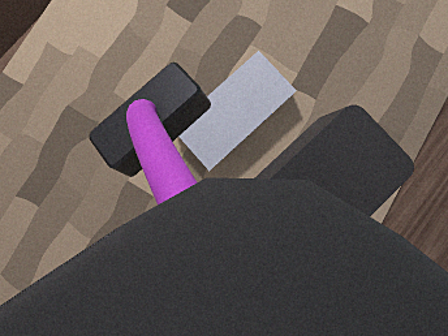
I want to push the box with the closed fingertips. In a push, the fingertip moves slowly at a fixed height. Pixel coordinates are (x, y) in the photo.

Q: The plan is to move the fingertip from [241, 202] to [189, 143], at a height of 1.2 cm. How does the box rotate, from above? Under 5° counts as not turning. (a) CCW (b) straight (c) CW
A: c
